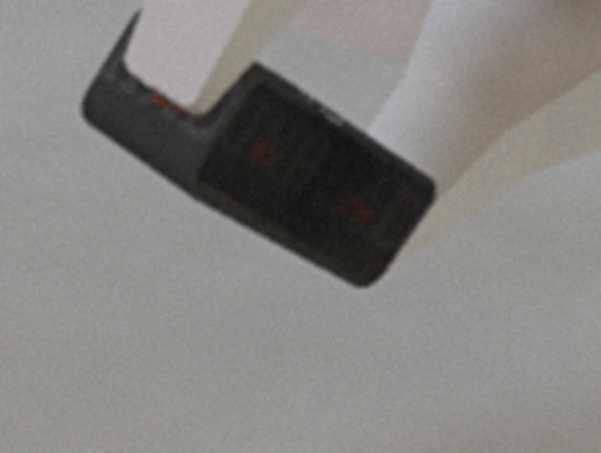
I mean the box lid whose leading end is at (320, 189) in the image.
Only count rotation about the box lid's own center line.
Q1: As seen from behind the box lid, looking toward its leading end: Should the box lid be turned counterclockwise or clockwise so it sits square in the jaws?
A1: counterclockwise
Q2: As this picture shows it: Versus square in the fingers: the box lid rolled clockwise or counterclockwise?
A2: counterclockwise
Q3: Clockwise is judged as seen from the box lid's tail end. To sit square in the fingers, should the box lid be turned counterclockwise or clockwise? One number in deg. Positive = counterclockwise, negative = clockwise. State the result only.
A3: 8
